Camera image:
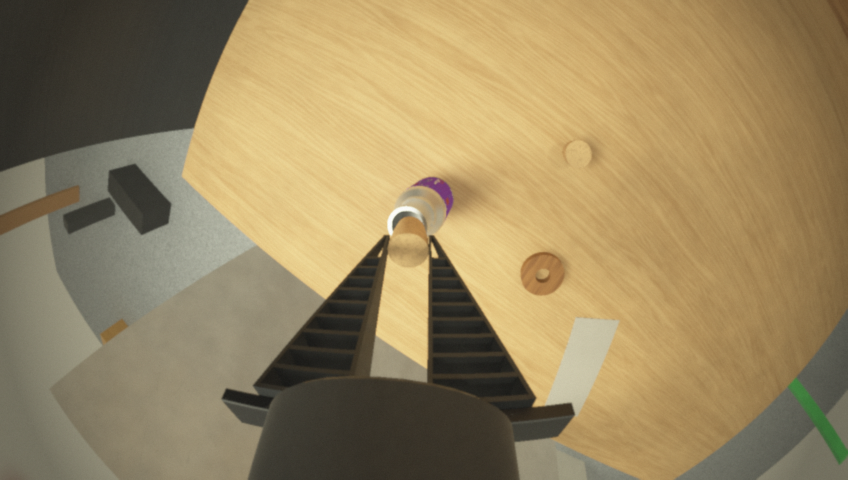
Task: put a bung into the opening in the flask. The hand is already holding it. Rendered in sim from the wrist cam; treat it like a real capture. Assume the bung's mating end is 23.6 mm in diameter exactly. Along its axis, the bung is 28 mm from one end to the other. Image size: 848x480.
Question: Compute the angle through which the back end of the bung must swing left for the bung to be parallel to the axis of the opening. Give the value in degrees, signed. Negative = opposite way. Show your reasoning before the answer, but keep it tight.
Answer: Leading end at (410, 228)
20 mm back along its center line: (408, 244)
If it were straight, that would be at (402, 238)
The difference has a component of 5.5 px right
At about 1.56 px/mm, that's 5.5 / 1.56 = 3.5 mm
Its back end leans asin(3.5 / 20) = 10° that way, so its leading end points left
Final answer: 10

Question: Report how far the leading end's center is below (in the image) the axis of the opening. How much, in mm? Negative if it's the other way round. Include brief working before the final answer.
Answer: Leading end at (410, 228), opening at (407, 226)
Gap along the axis ≈ 10.9 mm
Pushed straight in, it lands at (414, 224)
Its miss has a component of 3.0 px up in the image
Scale that way ≈ 1.35 px/mm
Offset = 3.0 / 1.35 = 2.2 mm
Final answer: -2.2

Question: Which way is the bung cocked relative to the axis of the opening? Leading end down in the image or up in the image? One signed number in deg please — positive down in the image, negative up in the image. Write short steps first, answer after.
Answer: Leading end at (410, 228)
20 mm back along its center line: (408, 244)
If it were straight, that would be at (402, 238)
The difference has a component of 6.5 px down in the image
At about 1.52 px/mm, that's 6.5 / 1.52 = 4.3 mm
Its back end leans asin(4.3 / 20) = 12° that way, so its leading end points up in the image
Final answer: -12

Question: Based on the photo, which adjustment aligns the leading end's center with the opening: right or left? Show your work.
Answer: Leading end at (410, 228), opening at (407, 226)
Gap along the axis ≈ 10.9 mm
Pushed straight in, it lands at (414, 224)
Its miss has a component of 6.9 px right
Scale that way ≈ 1.37 px/mm
Offset = 6.9 / 1.37 = 5.0 mm
Final answer: Left

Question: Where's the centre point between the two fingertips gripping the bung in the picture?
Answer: (409, 237)

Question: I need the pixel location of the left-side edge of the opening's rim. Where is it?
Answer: (391, 225)

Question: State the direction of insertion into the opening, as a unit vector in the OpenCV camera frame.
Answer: [0.19, -0.36, 0.91]

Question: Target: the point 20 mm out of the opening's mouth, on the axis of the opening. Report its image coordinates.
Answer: (399, 235)

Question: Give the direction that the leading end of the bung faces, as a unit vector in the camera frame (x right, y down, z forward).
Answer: [0.01, -0.56, 0.83]
